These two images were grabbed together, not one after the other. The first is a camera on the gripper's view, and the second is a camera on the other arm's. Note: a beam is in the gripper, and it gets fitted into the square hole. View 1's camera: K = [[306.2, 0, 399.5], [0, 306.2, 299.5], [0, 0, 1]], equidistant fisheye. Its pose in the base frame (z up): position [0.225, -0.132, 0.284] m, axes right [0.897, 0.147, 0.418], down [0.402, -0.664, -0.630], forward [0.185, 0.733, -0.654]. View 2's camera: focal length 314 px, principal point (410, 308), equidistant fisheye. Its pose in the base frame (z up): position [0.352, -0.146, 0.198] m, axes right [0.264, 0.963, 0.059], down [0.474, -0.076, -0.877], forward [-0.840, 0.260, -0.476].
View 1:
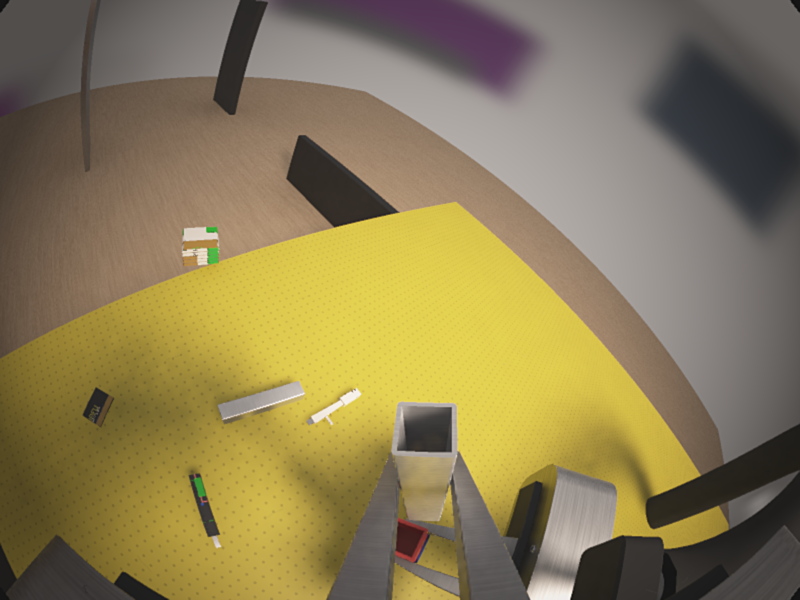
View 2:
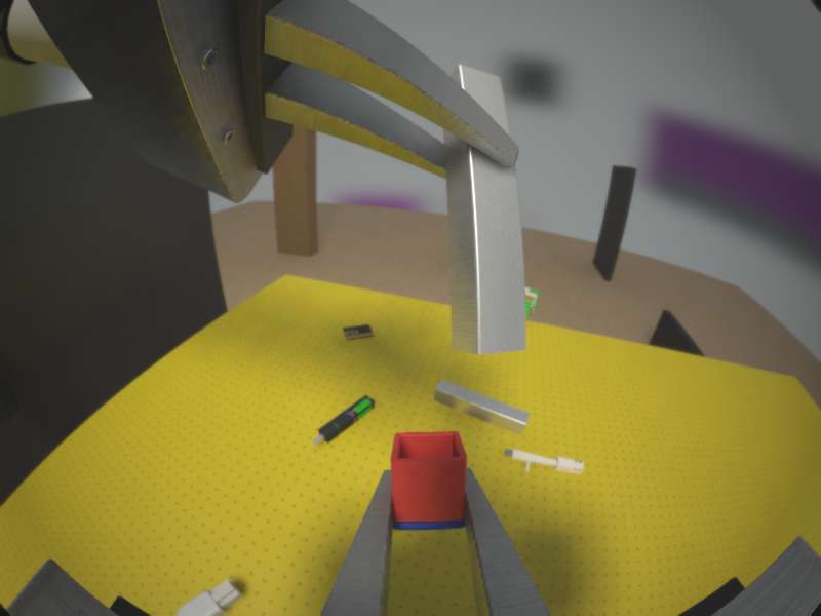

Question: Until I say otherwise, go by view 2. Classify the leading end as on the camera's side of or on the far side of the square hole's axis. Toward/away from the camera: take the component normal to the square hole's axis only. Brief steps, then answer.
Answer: Leading end at (487, 349), square hole at (427, 444)
Gap along the axis ≈ 28.8 mm
Pushed straight in, it lands at (485, 449)
Its miss has a component of 4.3 px towards the camera
Scale that way ≈ 1.43 px/mm
Offset = 4.3 / 1.43 = 3.0 mm
Answer: Camera's side
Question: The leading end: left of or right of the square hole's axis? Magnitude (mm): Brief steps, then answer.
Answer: Leading end at (487, 349), square hole at (427, 444)
Gap along the axis ≈ 28.8 mm
Pushed straight in, it lands at (485, 449)
Its miss has a component of 57.5 px right
Scale that way ≈ 3.49 px/mm
Offset = 57.5 / 3.49 = 16.5 mm
Answer: Right, 16.5 mm
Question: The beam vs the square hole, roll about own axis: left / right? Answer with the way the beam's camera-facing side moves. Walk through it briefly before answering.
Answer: Across its leading end, its midline runs from (462, 351) to (510, 347)
Matched to the square hole, that would run from (459, 350) to (514, 347)
So it's rolled about 19° right
Answer: Right
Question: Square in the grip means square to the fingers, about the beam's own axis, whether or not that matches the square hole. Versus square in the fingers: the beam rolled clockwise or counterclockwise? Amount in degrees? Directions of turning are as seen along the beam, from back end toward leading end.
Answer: Clockwise, 4°
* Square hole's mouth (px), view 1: (403, 538)
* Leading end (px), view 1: (424, 505)
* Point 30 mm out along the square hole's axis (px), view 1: (399, 530)
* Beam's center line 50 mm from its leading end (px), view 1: (425, 472)
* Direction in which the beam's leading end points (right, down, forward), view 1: [0.06, 0.78, 0.62]
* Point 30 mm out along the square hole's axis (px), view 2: (426, 344)
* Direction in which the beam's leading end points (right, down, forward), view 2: [0.02, 1.00, -0.01]
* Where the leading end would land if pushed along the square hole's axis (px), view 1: (424, 517)
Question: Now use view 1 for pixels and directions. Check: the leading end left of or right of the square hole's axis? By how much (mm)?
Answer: Right, 11.3 mm
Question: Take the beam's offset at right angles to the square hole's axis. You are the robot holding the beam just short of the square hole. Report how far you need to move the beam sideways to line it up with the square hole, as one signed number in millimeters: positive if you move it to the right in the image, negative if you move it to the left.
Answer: -11.3 mm
